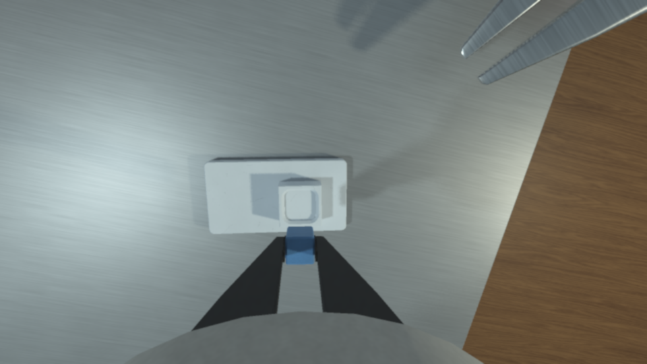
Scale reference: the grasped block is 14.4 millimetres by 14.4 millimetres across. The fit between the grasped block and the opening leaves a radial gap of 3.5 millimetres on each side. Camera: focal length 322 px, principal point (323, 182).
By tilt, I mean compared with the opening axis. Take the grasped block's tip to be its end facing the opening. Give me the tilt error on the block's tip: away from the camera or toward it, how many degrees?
Away from the camera, 5°
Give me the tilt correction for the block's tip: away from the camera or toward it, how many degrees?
Toward the camera, 5°
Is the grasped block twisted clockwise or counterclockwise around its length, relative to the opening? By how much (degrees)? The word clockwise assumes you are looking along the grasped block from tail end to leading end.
1 deg clockwise
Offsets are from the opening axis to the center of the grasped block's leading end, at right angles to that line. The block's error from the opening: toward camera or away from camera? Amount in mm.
Away from camera, 6.8 mm.
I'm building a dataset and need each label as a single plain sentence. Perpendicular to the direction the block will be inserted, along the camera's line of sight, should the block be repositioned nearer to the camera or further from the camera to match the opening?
It should be repositioned nearer to the camera.
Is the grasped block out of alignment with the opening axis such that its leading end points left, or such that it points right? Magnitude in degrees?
0 deg
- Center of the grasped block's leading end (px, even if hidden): (300, 238)
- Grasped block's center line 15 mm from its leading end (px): (300, 247)
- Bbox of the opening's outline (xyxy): [283, 190, 316, 222]
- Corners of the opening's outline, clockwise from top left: (283, 191), (316, 190), (316, 221), (284, 222)
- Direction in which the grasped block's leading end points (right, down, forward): [-0.07, -0.13, 0.99]
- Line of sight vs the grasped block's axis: 17 deg
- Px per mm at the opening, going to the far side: 1.4
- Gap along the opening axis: 38.8 mm
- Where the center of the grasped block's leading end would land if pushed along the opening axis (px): (300, 216)
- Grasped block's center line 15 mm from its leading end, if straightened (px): (300, 249)
